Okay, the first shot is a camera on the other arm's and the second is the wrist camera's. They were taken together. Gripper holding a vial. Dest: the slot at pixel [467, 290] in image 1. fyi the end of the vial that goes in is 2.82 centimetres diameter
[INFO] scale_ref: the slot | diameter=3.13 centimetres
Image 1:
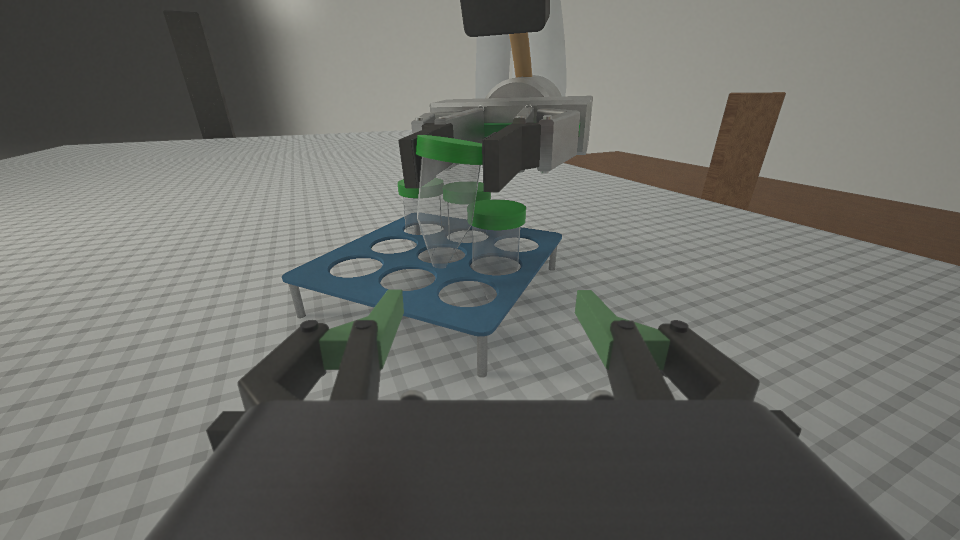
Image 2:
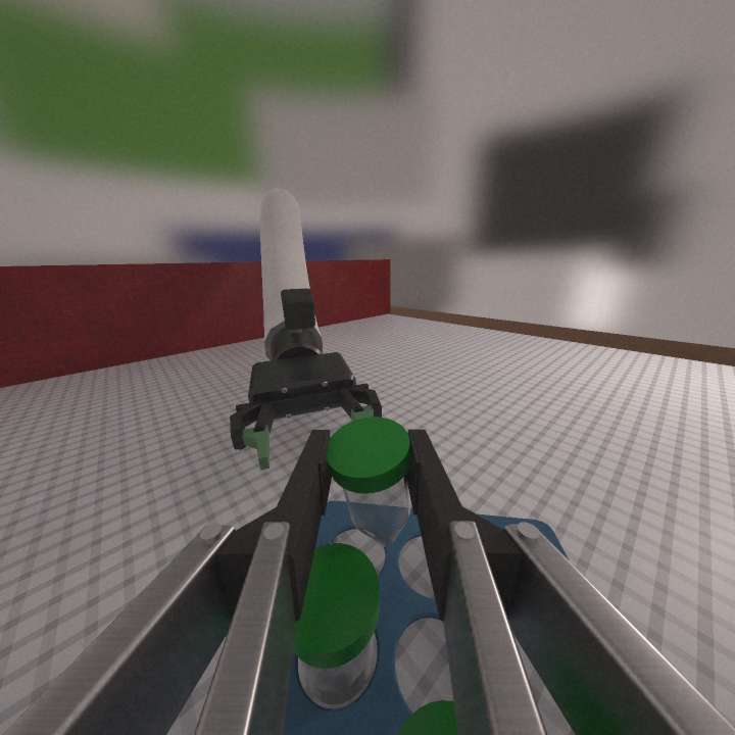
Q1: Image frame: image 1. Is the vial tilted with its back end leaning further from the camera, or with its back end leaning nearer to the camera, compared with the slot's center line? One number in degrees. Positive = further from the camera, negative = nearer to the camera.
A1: +3

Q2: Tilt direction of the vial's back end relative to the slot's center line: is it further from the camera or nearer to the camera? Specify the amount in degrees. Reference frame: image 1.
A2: Further, 3°

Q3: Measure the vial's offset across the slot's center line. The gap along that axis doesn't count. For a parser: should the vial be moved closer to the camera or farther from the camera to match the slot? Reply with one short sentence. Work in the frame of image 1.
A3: It should be moved closer to the camera.

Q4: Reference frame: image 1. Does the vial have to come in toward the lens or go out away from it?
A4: in

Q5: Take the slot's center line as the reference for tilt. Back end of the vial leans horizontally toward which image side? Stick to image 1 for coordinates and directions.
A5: Right

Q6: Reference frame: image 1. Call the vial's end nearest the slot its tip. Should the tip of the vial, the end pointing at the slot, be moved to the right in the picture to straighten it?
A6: Yes
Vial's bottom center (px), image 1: (439, 266)
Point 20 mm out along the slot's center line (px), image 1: (467, 256)
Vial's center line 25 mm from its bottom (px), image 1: (444, 220)
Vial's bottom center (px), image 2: (386, 539)
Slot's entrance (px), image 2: (355, 552)
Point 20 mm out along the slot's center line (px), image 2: (353, 524)
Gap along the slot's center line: 12 mm
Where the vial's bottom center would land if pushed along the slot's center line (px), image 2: (386, 555)
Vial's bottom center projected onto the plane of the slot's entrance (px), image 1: (440, 285)

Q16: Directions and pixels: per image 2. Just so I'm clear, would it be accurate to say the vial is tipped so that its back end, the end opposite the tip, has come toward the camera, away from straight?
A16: Yes

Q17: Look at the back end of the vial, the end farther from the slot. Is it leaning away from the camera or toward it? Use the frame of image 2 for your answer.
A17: Toward it

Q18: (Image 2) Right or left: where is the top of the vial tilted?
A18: left

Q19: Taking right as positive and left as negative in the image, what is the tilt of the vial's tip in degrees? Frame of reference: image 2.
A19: 7°
